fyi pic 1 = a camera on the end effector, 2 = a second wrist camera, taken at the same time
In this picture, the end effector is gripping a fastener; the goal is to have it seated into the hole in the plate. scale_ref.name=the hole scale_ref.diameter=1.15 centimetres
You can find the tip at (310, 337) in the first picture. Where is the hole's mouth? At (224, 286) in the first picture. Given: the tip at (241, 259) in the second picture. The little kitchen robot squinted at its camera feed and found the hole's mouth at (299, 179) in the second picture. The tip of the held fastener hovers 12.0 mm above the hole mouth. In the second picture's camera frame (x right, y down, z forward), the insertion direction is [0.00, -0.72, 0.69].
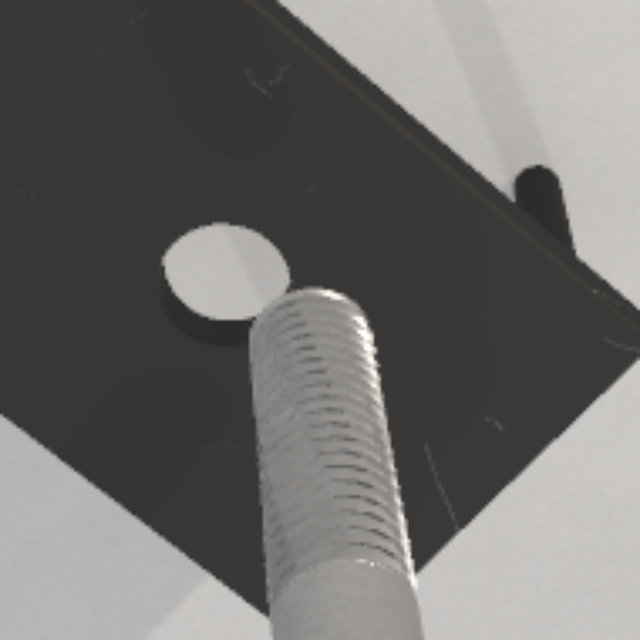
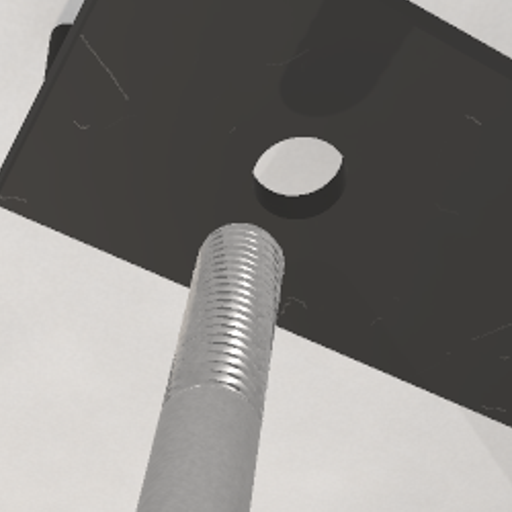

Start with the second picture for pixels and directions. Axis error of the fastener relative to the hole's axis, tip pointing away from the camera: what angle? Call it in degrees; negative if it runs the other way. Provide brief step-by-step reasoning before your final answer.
If it were straight, the fastener would be seen about 37° from end-on
It's seen about 30° from end-on
Its rear end leans 37 - 30 = 7° towards the camera, so its tip points away from the camera
Answer: 7
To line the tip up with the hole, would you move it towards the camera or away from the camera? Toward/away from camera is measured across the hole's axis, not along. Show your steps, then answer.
The second picture: tip at (241, 259), hole at (299, 179)
The first picture: tip at (310, 337), hole at (224, 286)
Let g be the gap along the axis, d the offset away from the second picture's camera, and s the offset to the right in the second picture
s ≈ -7.7 mm
In the second picture it looks 7.8 mm out along the axis: 0.55 g + 0.83 d + 0.04 s = 7.8
In the first picture it looks 2.7 mm out along the axis: 0.42 g - 0.9 d + 0.1 s = 2.7
Solving: g = 12.1 mm, d = 1.8 mm
Answer: towards
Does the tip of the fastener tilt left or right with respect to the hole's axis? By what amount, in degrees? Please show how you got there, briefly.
Tip at (241, 259)
30 mm back along its center line: (211, 414)
If it were straight, that would be at (254, 444)
The difference has a component of 37.6 px left
At about 10.34 px/mm, that's 37.6 / 10.34 = 3.6 mm
Its rear end leans asin(3.6 / 30) = 7° that way, so its tip points right
Answer: right, 7°
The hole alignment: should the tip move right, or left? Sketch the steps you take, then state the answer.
Tip at (241, 259), hole at (299, 179)
Gap along the axis ≈ 12.0 mm
Pushed straight in, it lands at (237, 200)
Its miss has a component of 64.3 px left
Scale that way ≈ 8.31 px/mm
Offset = 64.3 / 8.31 = 7.7 mm
Answer: right
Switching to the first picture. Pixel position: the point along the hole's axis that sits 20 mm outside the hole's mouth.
(202, 396)
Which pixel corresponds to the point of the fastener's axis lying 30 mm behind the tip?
(342, 595)
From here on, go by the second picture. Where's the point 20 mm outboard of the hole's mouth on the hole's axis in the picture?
(313, 281)
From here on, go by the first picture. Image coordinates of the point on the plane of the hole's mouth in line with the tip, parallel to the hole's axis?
(315, 274)
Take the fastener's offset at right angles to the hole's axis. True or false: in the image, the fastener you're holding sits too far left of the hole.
False
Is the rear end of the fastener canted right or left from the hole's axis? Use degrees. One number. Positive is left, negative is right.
-7
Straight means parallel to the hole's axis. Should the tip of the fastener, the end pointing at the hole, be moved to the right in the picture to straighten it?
Yes
